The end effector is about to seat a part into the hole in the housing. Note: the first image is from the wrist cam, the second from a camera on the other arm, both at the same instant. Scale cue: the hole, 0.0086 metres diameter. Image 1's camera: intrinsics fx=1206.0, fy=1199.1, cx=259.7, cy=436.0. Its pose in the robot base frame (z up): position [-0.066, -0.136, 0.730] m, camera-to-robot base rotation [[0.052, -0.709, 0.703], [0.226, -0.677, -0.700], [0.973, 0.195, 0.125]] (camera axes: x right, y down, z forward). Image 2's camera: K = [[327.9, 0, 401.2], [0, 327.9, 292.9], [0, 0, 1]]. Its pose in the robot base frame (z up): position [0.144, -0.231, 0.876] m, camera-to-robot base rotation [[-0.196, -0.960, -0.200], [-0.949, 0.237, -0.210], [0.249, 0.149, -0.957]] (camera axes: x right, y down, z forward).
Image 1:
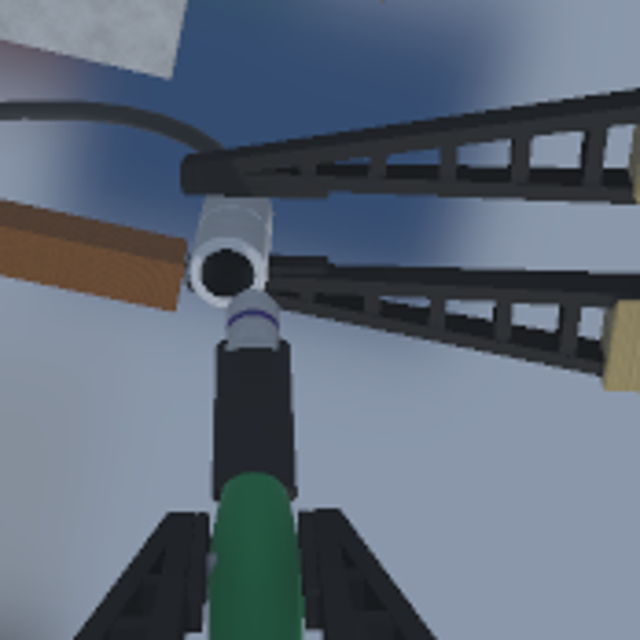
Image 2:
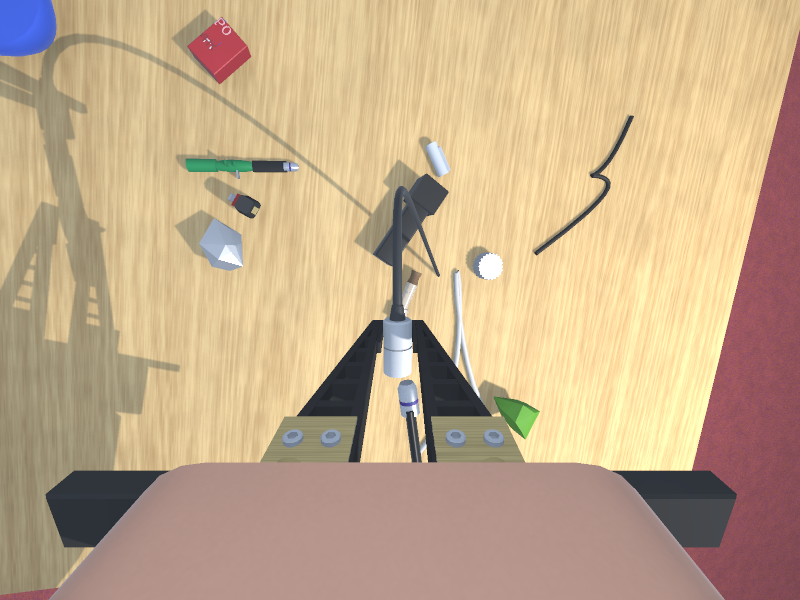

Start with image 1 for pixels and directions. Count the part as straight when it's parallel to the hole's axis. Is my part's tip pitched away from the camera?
No.
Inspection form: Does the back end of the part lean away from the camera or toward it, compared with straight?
The back end leans 7° away from the camera.
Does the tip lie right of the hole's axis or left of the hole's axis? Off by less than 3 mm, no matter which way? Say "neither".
right
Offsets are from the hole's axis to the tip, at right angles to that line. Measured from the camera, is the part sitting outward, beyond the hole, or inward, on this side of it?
Outward
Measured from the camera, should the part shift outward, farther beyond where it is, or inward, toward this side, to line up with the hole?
Inward
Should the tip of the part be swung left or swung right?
It should be swung right.
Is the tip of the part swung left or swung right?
It's swung left.
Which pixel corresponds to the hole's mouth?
(227, 274)
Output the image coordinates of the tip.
(252, 304)
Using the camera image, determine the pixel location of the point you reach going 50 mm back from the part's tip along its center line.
(254, 536)
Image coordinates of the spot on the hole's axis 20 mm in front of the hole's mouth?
(216, 337)
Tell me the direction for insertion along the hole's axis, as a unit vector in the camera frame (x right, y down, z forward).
[0.05, -0.56, 0.83]
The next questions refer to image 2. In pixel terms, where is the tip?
(406, 382)
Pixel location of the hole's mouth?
(397, 372)
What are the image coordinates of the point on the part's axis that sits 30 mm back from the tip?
(414, 447)
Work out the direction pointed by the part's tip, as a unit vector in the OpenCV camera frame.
[-0.13, -0.98, -0.14]
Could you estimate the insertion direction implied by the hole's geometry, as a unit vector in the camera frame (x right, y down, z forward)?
[0.00, -0.98, -0.20]
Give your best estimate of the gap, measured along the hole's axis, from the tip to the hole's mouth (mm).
2.9 mm
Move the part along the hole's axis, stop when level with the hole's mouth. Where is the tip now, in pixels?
(406, 376)
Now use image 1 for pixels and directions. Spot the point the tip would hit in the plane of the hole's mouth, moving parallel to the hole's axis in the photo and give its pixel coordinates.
(253, 296)
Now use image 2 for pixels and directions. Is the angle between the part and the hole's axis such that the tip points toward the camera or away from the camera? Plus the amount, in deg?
away, 4°
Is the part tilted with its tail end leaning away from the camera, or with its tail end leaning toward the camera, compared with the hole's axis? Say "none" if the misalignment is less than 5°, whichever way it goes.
none
